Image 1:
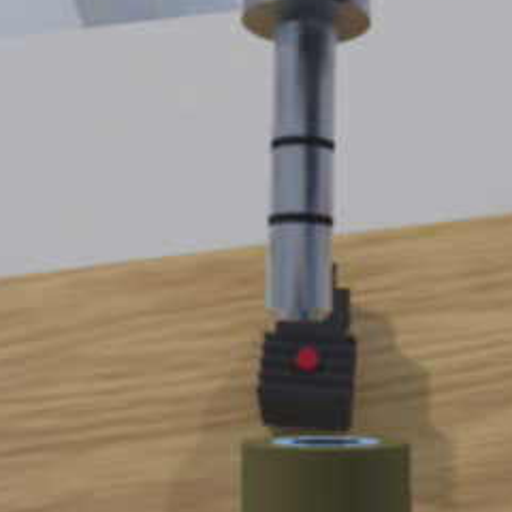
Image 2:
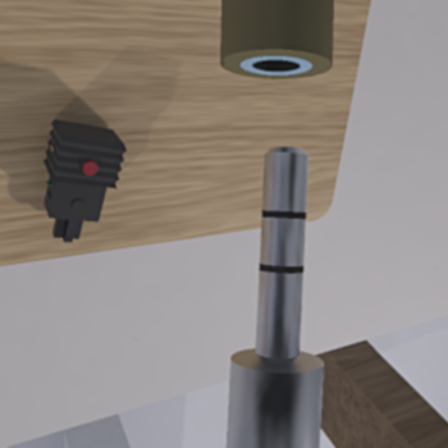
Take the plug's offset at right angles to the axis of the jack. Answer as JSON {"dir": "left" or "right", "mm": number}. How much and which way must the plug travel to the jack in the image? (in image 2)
{"dir": "left", "mm": 1.8}
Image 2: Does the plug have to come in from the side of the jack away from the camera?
Yes
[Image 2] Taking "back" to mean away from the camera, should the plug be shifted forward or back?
forward
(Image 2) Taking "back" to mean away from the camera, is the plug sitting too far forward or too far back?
too far back
